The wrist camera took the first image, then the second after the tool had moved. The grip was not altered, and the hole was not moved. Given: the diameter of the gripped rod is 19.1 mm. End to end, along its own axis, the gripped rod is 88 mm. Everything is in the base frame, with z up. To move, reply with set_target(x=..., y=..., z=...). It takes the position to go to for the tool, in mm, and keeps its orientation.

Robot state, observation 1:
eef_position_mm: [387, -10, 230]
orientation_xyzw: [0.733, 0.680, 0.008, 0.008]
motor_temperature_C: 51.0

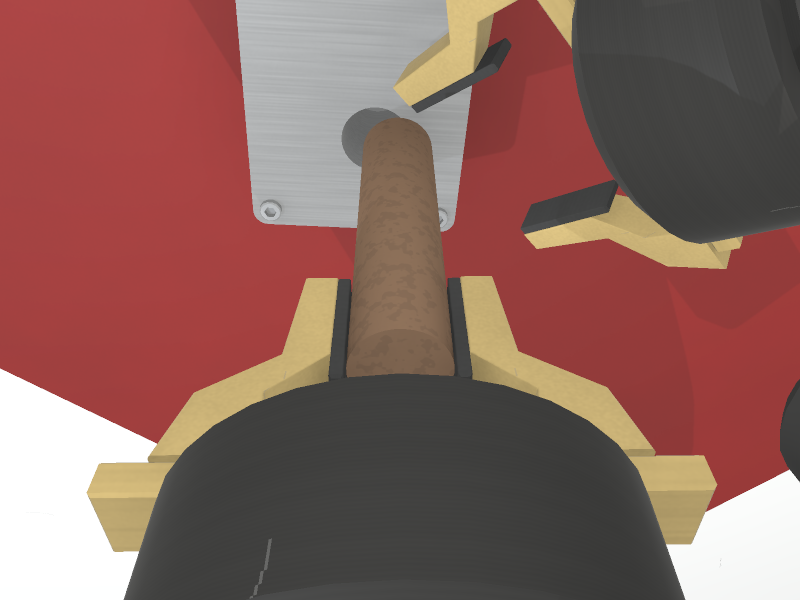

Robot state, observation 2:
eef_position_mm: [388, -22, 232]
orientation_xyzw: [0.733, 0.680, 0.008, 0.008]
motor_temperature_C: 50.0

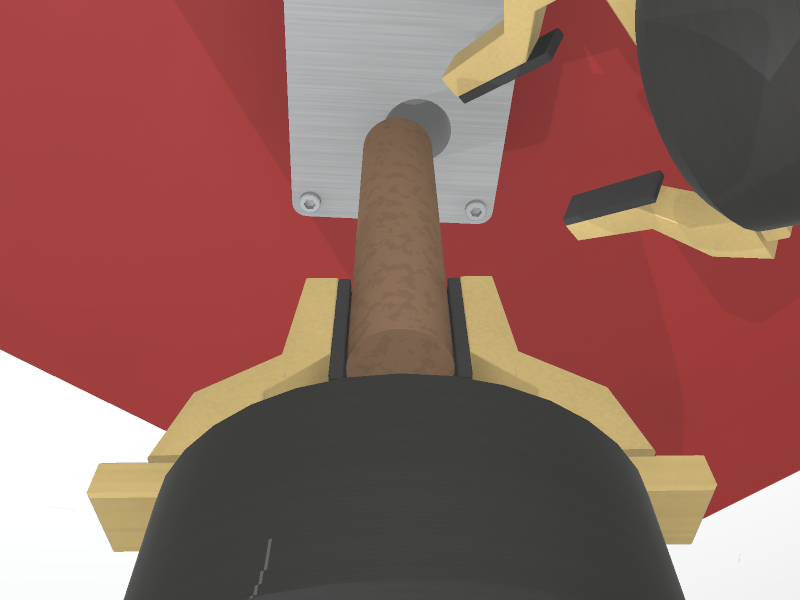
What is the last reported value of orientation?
[0.733, 0.680, 0.008, 0.008]
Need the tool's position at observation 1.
[387, -10, 230]
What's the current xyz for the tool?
[388, -22, 232]
